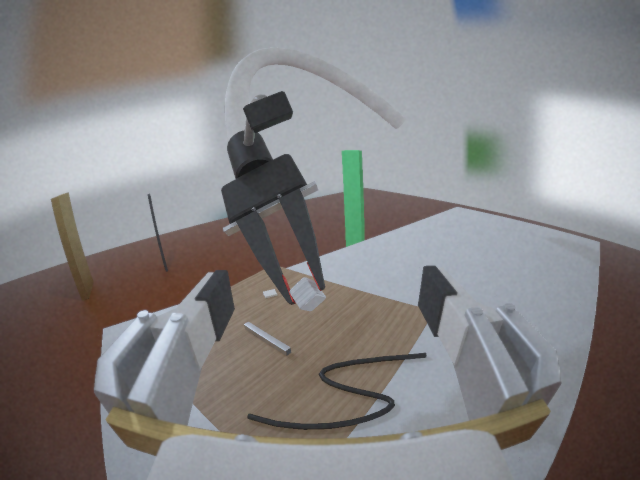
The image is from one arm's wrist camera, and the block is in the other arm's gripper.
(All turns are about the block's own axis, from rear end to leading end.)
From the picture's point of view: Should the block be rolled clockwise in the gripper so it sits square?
yes
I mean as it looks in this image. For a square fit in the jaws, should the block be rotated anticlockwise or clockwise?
clockwise
